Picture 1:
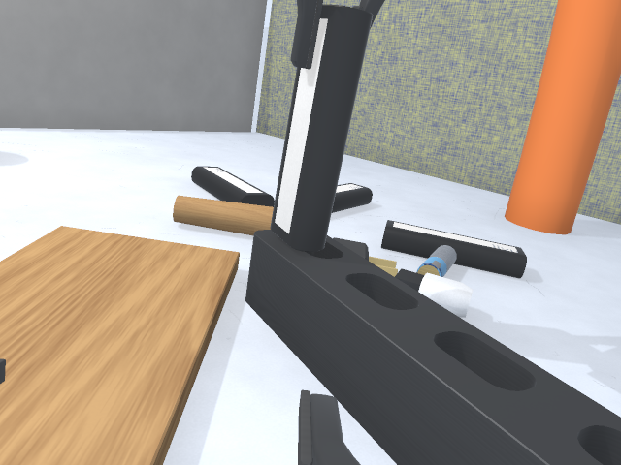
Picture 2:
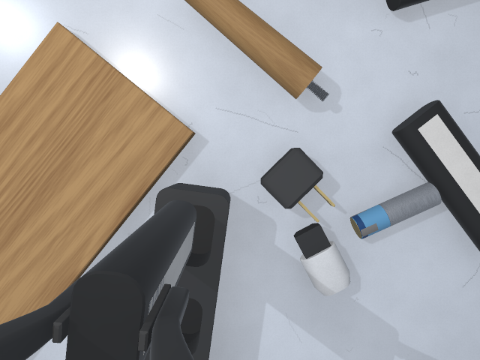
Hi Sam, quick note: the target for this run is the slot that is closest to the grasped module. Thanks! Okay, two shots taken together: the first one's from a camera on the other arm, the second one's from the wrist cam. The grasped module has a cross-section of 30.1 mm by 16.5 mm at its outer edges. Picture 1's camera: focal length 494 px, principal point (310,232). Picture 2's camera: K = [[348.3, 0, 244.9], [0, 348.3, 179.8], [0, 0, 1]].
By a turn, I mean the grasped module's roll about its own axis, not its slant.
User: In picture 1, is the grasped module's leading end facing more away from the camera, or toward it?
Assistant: away
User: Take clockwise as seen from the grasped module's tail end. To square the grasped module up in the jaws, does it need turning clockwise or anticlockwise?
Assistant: anticlockwise
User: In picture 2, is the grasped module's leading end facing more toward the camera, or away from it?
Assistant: away
